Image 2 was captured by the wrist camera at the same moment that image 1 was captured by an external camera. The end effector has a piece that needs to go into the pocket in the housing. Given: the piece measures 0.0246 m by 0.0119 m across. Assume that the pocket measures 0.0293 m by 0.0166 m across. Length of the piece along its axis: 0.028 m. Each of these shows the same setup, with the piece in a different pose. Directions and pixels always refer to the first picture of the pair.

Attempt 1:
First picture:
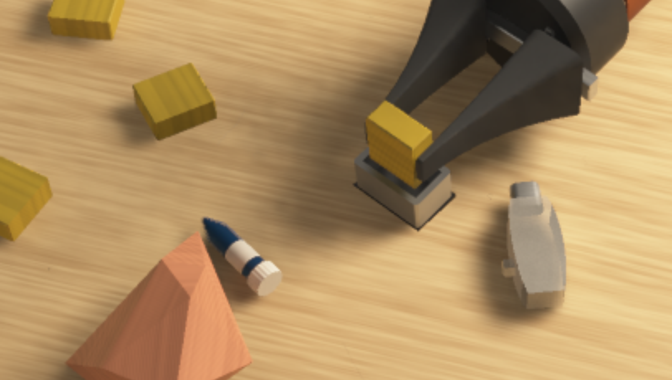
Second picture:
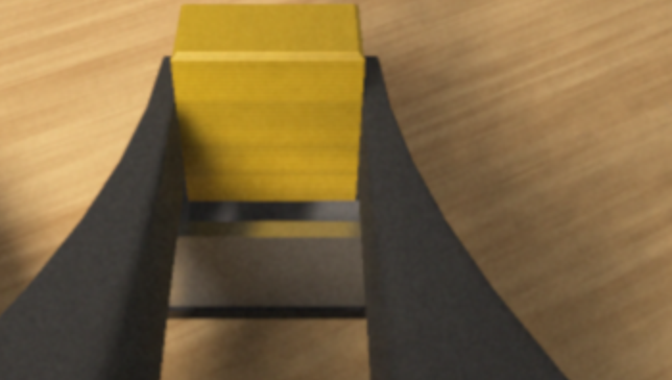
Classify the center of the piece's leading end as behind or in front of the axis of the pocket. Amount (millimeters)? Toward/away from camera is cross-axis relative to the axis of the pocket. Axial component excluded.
0.0 mm
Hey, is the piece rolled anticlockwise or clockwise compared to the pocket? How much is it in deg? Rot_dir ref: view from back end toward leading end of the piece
0 degrees
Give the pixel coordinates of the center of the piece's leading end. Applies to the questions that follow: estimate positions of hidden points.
[402, 164]

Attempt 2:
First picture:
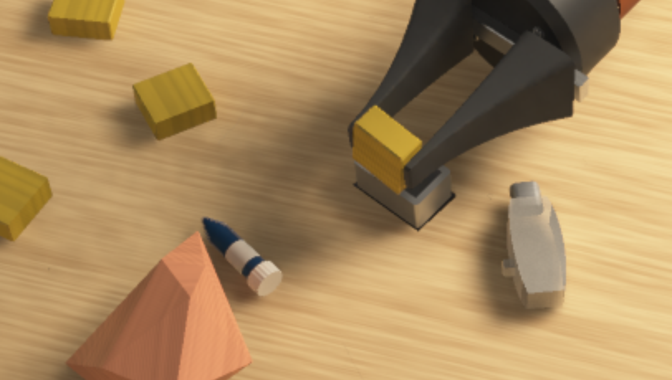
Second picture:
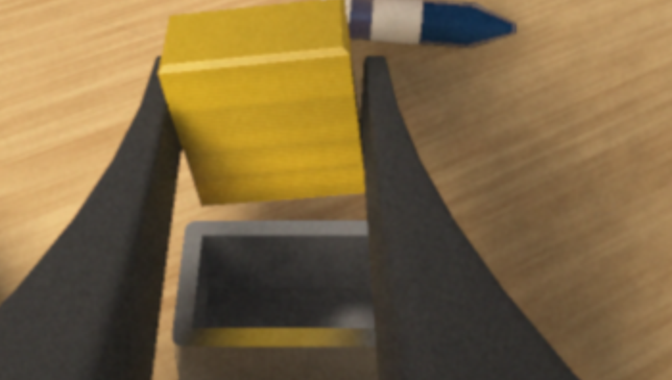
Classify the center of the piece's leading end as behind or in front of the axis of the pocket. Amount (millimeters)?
8.5 mm in front
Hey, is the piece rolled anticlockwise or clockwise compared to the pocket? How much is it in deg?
0 degrees
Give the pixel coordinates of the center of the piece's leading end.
[385, 168]

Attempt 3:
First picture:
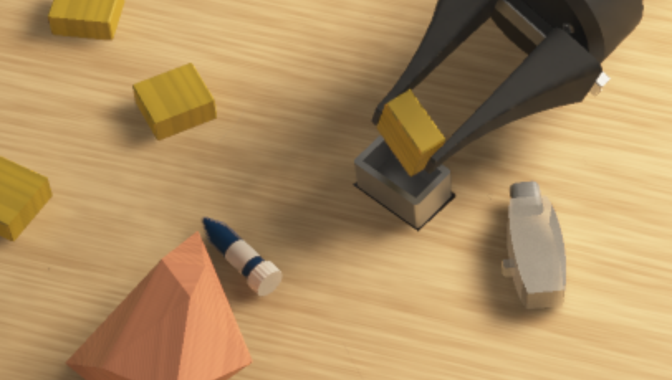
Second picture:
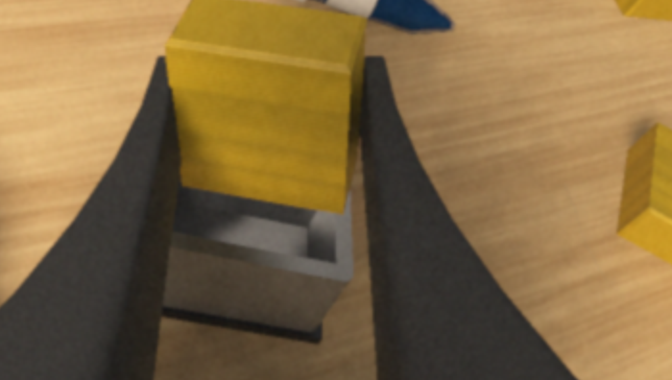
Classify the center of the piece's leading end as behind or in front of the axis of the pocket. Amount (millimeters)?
1.8 mm behind
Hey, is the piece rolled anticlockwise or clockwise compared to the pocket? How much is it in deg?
13 degrees clockwise
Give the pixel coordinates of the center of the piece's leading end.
[405, 146]

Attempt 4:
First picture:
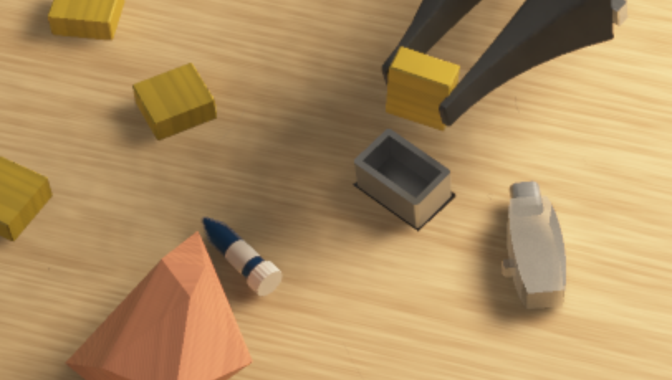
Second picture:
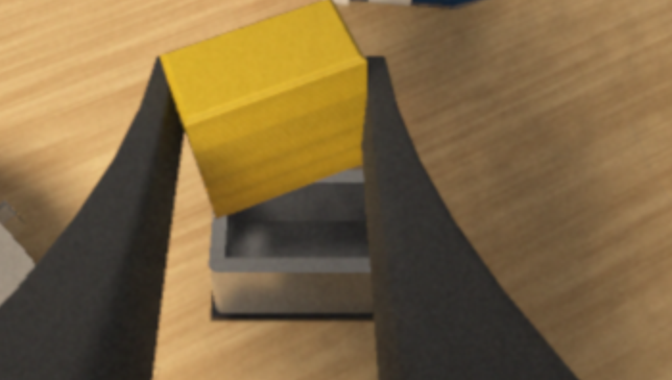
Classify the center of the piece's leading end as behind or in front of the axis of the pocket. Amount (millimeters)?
3.2 mm behind
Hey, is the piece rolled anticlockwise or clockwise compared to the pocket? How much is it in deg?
21 degrees anticlockwise
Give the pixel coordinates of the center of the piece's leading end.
[419, 112]
